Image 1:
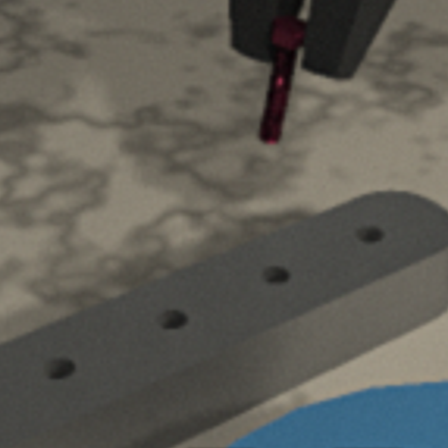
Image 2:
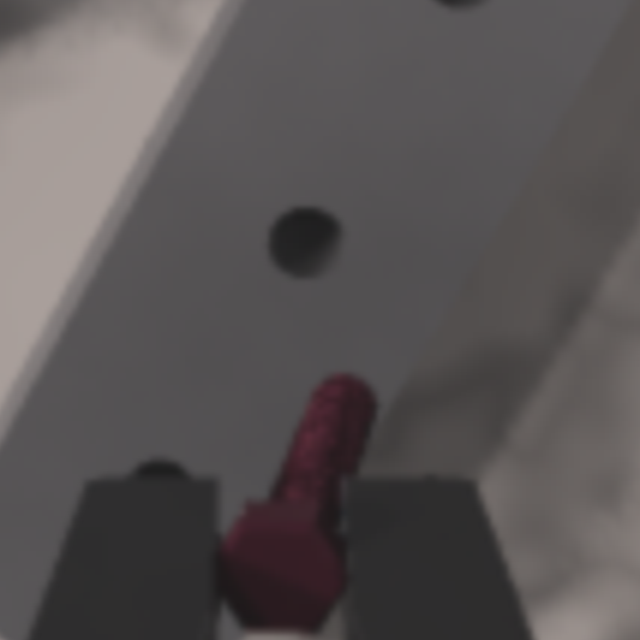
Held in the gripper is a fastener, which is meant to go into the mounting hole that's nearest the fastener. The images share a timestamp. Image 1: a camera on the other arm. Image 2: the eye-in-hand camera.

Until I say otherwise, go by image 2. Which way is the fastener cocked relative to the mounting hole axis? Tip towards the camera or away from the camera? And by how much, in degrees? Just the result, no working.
1° away
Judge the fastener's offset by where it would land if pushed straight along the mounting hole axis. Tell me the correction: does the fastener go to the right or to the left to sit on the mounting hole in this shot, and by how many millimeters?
To the left, 2 millimeters
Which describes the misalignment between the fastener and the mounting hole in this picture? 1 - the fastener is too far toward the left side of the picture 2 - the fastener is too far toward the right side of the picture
2
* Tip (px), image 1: (269, 138)
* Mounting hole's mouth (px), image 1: (275, 275)
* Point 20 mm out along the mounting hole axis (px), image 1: (277, 180)
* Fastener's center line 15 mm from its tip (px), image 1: (283, 65)
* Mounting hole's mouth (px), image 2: (306, 243)
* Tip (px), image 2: (344, 403)
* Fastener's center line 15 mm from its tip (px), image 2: (303, 512)
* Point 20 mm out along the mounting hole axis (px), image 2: (310, 347)
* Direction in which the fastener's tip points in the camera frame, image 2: [0.17, -0.19, 0.97]
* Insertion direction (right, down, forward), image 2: [0.00, -0.20, 0.98]
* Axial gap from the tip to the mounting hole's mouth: 28 mm
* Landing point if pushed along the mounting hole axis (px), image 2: (333, 248)
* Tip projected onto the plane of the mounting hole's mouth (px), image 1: (266, 271)
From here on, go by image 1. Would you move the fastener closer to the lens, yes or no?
Yes
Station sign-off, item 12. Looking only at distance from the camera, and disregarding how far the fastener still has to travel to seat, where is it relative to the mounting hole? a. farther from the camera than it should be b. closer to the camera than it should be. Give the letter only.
a
